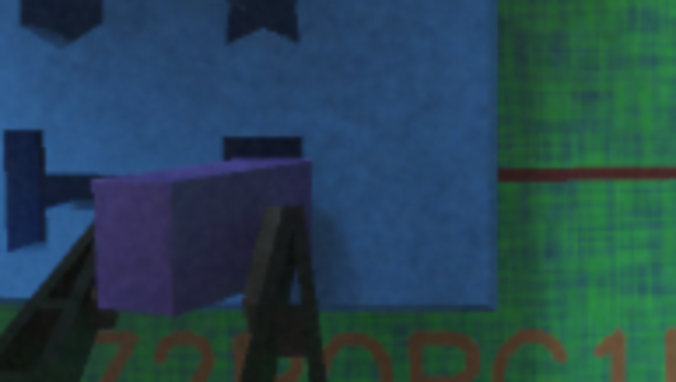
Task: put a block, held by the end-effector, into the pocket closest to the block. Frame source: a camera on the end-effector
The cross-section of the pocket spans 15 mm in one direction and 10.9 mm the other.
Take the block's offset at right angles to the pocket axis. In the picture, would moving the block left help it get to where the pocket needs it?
Yes
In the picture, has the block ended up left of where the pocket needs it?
No
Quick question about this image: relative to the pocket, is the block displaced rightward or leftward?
It's displaced rightward.
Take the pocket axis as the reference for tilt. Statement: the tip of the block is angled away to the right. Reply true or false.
true
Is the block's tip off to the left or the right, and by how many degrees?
The right, 18°
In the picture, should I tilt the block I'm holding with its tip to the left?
Yes
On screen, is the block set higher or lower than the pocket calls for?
lower
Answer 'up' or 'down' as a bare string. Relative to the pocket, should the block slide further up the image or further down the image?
up
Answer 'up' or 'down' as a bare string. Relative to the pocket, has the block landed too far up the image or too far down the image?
down
